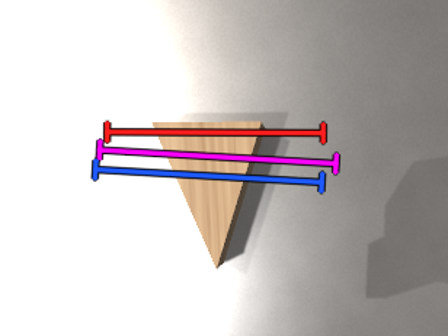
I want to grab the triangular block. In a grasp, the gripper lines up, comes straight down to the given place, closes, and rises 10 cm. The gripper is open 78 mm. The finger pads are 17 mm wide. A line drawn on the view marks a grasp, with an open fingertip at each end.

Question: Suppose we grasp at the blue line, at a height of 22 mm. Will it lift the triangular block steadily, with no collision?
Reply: No
